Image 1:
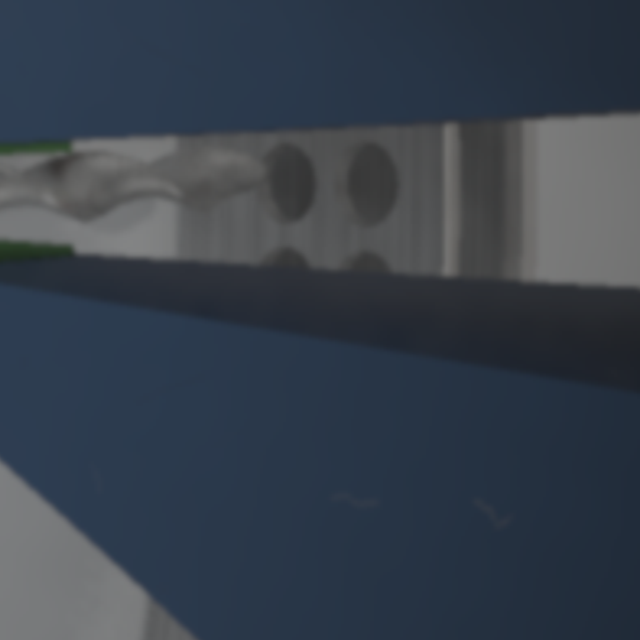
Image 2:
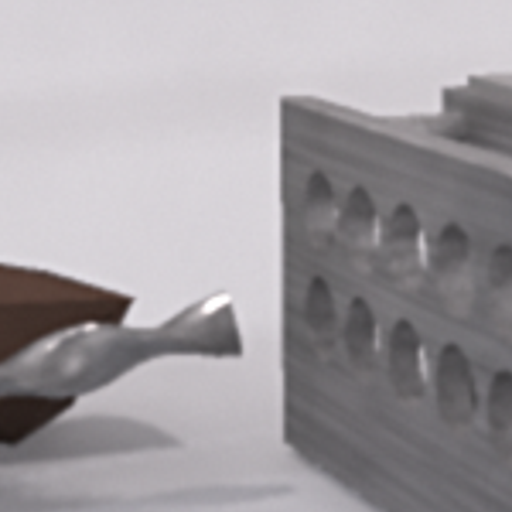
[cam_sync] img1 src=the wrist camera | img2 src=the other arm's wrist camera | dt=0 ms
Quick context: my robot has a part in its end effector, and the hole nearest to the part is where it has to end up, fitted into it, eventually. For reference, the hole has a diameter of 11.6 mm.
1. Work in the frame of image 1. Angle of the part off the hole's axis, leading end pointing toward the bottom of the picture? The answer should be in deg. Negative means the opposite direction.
1
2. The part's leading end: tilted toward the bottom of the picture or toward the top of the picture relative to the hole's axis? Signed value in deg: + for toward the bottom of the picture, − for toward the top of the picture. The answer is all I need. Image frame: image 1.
1
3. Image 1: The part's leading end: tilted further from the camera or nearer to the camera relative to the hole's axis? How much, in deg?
9° nearer
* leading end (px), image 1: [244, 177]
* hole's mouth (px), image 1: [285, 183]
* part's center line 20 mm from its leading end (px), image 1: [150, 183]
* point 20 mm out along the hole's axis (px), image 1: [216, 190]
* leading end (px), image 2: [232, 323]
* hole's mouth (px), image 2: [320, 318]
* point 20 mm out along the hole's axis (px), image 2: [181, 330]
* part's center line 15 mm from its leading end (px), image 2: [128, 349]
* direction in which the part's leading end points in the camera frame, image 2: [0.95, -0.21, 0.24]
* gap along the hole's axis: 1.22 cm
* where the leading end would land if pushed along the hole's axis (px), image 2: [317, 316]
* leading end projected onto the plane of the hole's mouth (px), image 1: [285, 174]
